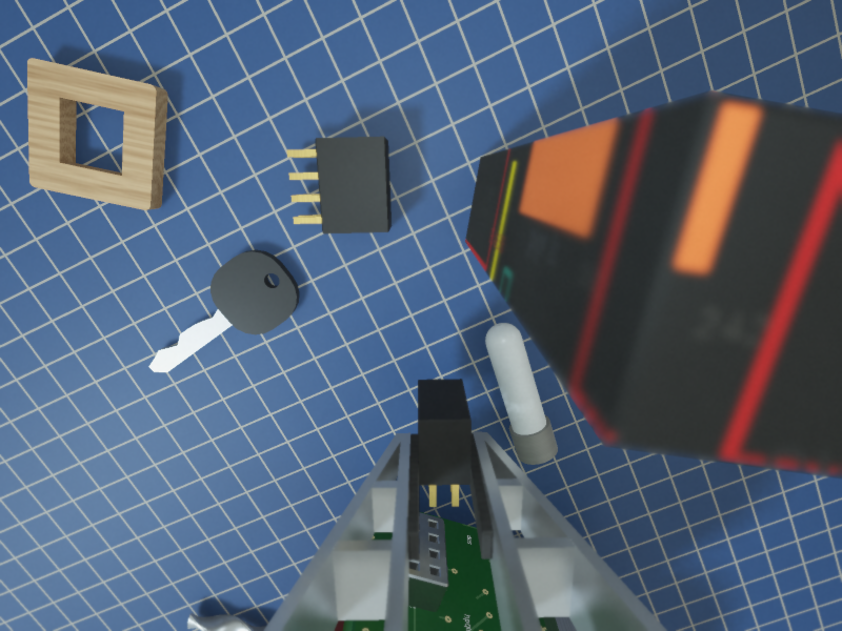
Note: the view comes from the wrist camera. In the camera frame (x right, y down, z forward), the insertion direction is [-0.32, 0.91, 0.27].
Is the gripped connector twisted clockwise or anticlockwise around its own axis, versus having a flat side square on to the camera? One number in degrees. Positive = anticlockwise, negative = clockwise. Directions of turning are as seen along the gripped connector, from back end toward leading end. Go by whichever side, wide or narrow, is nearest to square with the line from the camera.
3
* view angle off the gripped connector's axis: 54 degrees
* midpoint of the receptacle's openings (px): [424, 543]
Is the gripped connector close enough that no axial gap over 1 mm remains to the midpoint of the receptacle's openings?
no
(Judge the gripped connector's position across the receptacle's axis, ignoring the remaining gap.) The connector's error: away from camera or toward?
Away from the camera.
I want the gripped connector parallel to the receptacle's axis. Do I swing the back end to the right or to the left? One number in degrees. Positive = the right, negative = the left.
19
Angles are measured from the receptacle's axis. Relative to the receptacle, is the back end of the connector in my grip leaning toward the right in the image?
No
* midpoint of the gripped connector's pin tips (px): [442, 483]
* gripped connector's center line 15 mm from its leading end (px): [442, 428]
